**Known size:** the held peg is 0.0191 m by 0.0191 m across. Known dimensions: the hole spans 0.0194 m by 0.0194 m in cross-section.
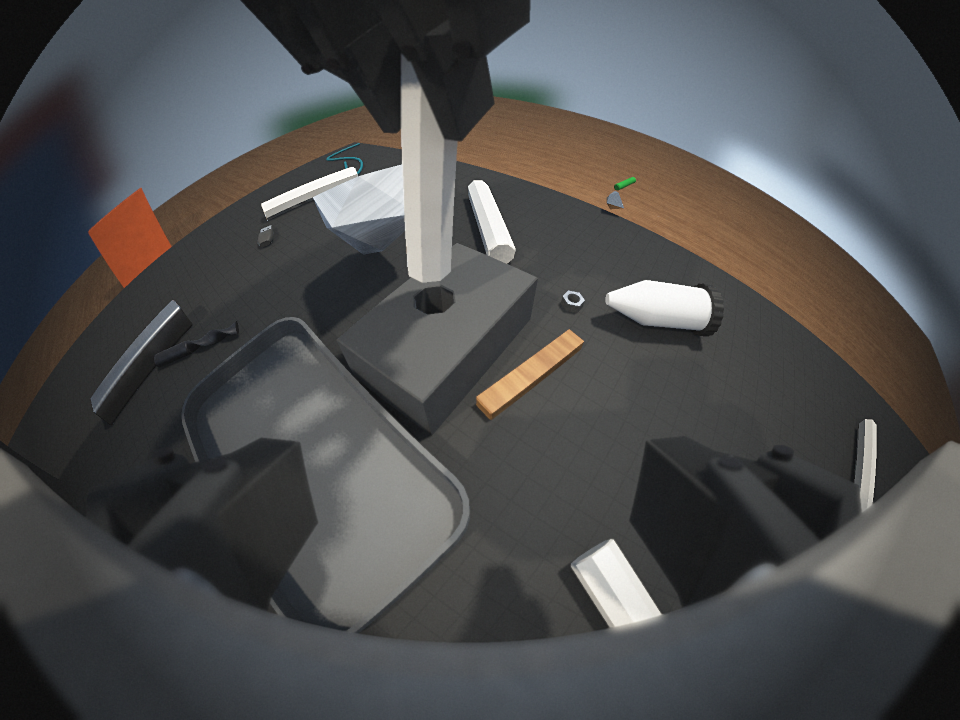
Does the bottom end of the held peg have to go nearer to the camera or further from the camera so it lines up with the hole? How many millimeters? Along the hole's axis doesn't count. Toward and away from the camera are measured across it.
nearer, 1.0 mm
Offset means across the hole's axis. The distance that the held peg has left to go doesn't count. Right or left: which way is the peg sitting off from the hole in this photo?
left
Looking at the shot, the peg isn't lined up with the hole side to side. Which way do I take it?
Right
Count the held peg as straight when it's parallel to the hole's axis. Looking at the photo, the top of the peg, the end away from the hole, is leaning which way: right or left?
right
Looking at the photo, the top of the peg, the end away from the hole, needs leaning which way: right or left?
left
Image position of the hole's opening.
(434, 298)
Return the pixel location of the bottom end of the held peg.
(428, 269)
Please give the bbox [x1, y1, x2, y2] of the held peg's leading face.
[409, 258, 448, 282]
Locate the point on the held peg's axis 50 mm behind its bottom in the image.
(428, 168)
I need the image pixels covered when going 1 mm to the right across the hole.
2.0
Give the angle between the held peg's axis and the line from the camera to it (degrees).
51°
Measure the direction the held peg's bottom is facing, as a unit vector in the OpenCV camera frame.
[-0.09, 0.58, 0.81]
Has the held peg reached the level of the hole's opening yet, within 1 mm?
no
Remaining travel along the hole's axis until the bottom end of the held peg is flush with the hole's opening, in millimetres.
17.9 mm
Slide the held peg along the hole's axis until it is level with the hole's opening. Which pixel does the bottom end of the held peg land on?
(432, 297)
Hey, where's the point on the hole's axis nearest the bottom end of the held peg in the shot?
(430, 270)
